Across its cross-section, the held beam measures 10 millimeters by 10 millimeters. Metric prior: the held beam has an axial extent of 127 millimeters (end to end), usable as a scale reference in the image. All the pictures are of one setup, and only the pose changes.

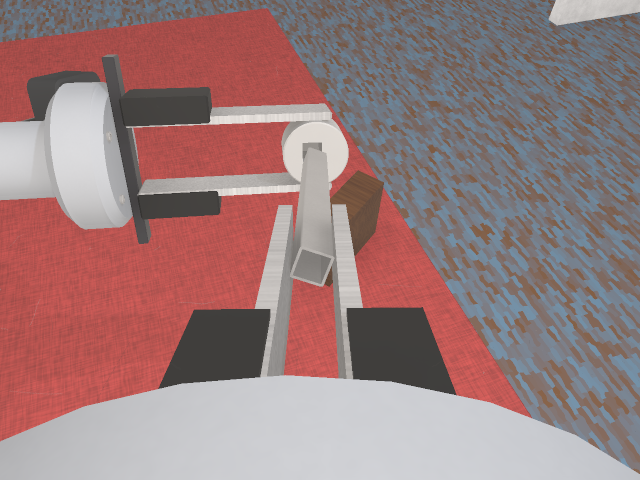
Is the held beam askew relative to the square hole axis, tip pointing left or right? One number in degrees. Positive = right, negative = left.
4
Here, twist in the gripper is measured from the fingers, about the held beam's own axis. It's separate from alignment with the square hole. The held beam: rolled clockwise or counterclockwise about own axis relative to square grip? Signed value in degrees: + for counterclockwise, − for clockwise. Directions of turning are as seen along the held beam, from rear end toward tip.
-20
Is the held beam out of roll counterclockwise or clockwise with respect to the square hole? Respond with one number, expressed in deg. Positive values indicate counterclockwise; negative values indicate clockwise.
-20
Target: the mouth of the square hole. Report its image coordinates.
(312, 152)
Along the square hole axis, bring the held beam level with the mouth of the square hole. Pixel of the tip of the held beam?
(311, 148)
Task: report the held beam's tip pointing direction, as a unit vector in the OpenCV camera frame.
[0.00, -0.39, 0.92]

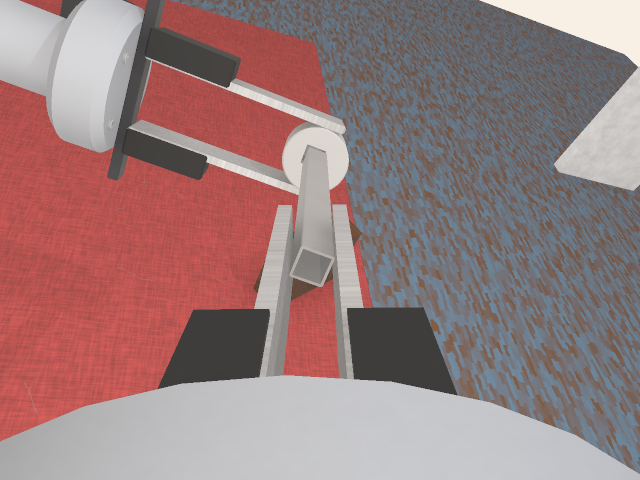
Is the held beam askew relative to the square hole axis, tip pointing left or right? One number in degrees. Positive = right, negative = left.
0
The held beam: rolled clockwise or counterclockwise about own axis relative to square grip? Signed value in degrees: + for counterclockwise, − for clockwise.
-22
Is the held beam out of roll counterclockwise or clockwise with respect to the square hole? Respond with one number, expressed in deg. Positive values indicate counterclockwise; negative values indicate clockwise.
0
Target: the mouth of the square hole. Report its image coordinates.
(313, 157)
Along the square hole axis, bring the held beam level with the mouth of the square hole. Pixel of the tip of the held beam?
(314, 152)
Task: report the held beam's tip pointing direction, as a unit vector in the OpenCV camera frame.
[0.00, -0.39, 0.92]

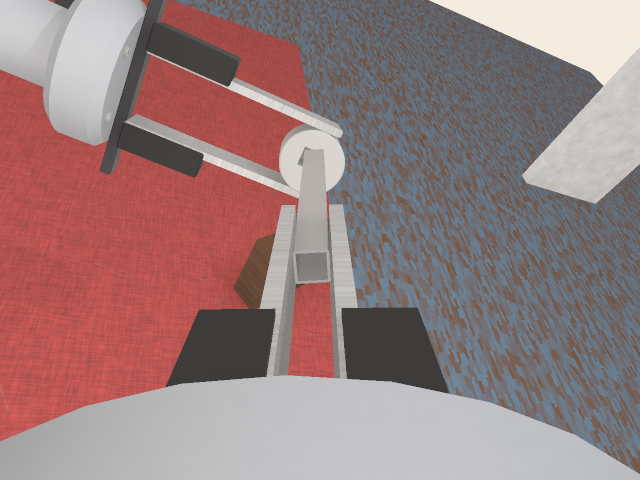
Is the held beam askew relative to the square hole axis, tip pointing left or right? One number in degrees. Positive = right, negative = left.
3
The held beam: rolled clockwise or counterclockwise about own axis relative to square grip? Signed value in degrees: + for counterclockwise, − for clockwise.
3
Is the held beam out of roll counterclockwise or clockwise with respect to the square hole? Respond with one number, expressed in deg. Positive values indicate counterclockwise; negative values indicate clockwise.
28
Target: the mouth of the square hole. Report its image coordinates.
(310, 159)
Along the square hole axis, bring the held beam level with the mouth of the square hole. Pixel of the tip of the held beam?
(313, 151)
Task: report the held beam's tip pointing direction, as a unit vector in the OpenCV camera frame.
[0.00, -0.39, 0.92]

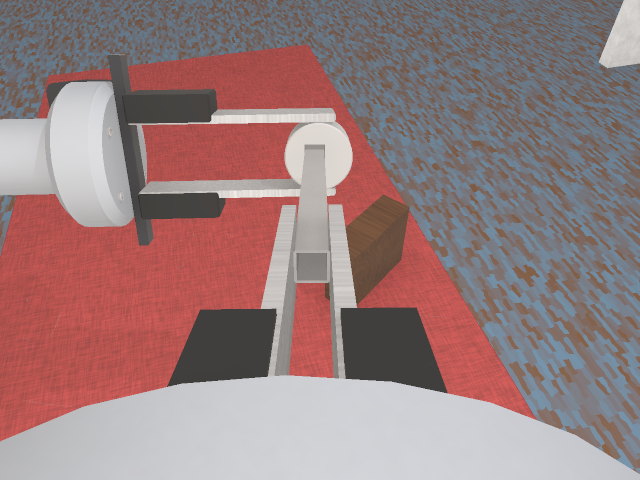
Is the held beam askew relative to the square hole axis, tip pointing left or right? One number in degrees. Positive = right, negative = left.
0
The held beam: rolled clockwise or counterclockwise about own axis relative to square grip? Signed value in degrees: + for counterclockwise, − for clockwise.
0
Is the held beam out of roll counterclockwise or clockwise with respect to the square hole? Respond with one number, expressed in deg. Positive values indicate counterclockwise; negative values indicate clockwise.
0
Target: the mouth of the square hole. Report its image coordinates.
(314, 154)
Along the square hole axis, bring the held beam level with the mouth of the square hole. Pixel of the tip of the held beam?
(314, 154)
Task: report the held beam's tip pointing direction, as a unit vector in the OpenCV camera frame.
[0.00, -0.39, 0.92]
